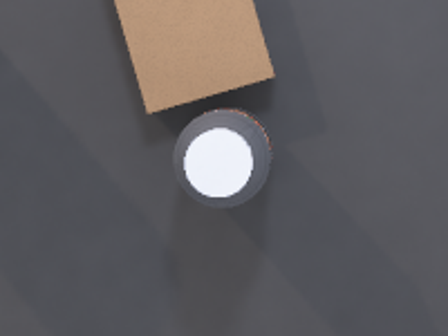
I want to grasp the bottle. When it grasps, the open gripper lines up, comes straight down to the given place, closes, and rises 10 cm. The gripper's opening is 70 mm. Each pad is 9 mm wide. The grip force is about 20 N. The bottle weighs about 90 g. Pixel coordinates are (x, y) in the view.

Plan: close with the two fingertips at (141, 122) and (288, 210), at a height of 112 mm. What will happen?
The fingers miss it, and close on air.
